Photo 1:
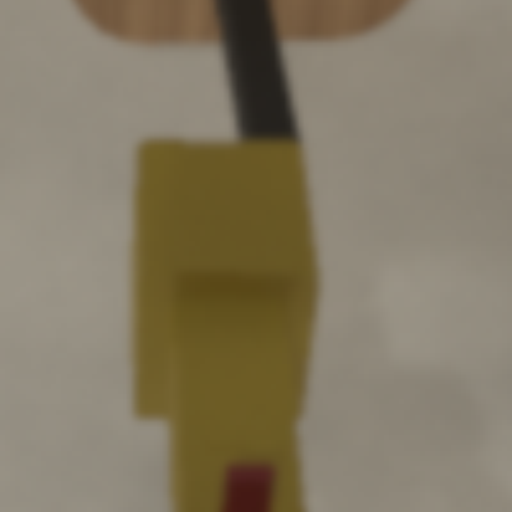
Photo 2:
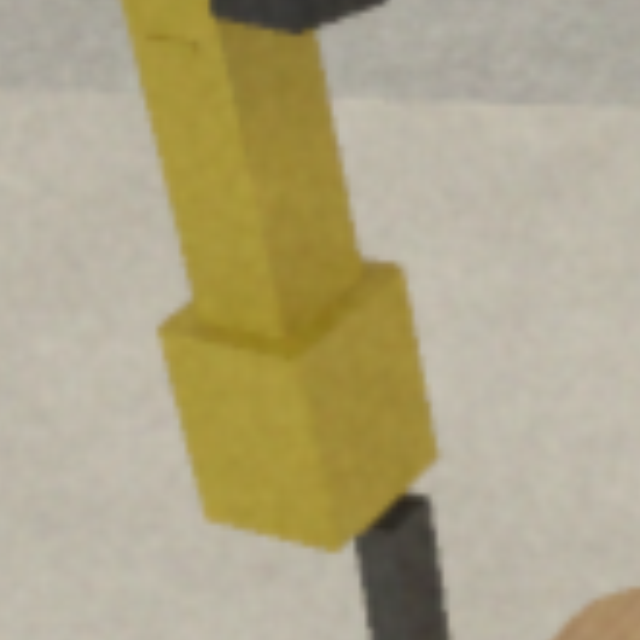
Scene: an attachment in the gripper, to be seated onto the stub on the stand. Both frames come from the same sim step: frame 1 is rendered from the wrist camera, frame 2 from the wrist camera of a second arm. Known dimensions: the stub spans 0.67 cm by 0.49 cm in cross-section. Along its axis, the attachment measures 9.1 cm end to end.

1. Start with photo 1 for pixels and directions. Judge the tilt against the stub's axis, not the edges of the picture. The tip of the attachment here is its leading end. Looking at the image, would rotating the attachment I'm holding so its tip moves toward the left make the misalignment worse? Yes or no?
No
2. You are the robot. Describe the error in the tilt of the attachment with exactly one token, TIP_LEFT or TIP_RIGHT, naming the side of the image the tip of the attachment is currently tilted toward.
TIP_RIGHT
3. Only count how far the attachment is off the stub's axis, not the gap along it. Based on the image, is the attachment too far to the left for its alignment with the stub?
Yes
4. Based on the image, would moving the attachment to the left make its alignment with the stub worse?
Yes
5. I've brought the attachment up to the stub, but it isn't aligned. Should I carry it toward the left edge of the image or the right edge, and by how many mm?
The right edge, 7 mm
